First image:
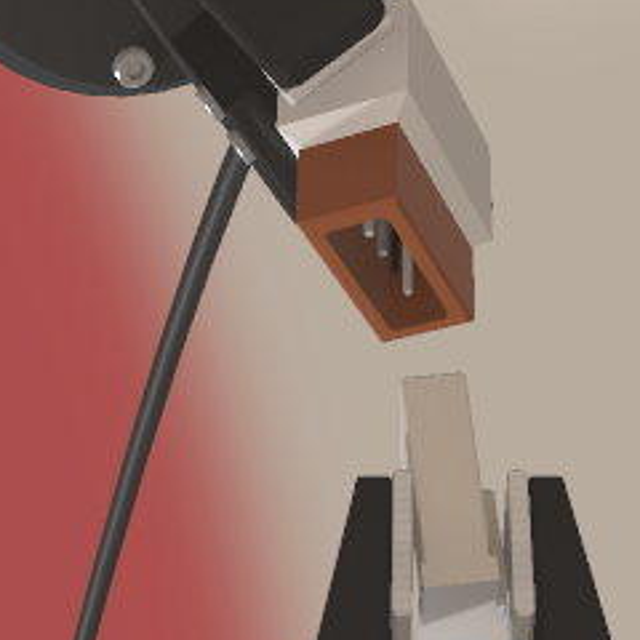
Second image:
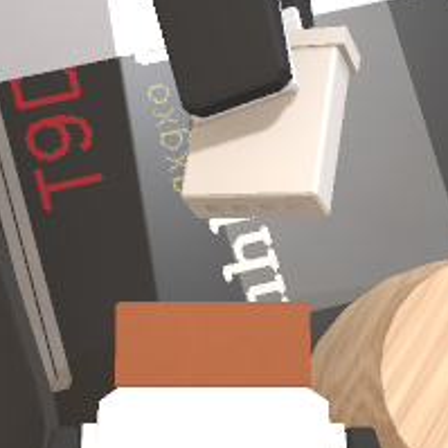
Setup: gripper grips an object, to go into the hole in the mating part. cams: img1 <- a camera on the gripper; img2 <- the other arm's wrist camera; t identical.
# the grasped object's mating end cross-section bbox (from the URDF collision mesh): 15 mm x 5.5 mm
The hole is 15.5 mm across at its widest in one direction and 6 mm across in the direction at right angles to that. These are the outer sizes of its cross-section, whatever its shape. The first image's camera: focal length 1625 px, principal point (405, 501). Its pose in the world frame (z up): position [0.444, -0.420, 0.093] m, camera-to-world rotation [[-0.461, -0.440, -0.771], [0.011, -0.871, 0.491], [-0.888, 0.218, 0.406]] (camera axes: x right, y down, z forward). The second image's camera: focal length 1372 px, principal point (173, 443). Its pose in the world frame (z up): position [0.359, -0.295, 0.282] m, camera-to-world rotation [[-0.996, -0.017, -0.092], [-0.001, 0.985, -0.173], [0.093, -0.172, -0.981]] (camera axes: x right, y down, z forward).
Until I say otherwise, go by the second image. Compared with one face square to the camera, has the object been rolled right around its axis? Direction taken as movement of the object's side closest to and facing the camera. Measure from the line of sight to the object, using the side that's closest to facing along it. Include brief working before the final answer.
Across its leading end, its midline runs from (187, 208) to (323, 206)
Square to the camera, that would run from (183, 197) to (325, 218)
So it's rolled about 22° left
So: no

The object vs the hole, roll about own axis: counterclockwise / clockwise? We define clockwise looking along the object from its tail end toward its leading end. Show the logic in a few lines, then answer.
Across its leading end, its midline runs from (187, 208) to (323, 206)
Matched to the hole, that would run from (183, 197) to (325, 218)
So it's rolled about 22° clockwise
So: clockwise

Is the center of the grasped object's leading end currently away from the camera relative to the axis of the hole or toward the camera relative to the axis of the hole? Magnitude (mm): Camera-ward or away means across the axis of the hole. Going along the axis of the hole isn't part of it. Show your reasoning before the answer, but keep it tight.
The second image: leading end at (254, 207), hole at (211, 314)
The first image: leading end at (431, 412), hole at (389, 277)
Let g be the gap along the axis, d the offset away from the second image's camera, and s the offset to the right in the second image
s ≈ 4.5 mm
In the second image it looks 11.0 mm out along the axis: 0.96 g - 0.28 d = 11.0
In the first image it looks 3.7 mm across the axis (right is positive): 0.94 d + 0.34 s = 3.7
Solving: g = 12.1 mm, d = 2.3 mm
So: away, 2.3 mm

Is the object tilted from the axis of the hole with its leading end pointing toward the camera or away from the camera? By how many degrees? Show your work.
Leading end at (254, 207)
10 mm back along its center line: (267, 121)
If it were straight, that would be at (253, 117)
The difference has a component of 2.6 px away from the camera
At about 3.95 px/mm, that's 2.6 / 3.95 = 0.7 mm
Its tail end leans asin(0.7 / 10) = 4° that way, so its leading end points toward the camera
So: toward, 4°

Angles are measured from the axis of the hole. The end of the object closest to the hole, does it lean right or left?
It leans left.
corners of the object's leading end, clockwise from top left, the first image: (399, 376), (465, 370), (459, 445), (399, 451)
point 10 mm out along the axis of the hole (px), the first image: (388, 370)
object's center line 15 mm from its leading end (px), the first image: (452, 573)
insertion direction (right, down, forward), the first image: [0.00, -0.87, 0.50]
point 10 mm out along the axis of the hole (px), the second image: (210, 220)
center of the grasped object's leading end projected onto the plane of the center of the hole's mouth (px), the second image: (255, 319)
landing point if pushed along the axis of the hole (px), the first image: (430, 300)
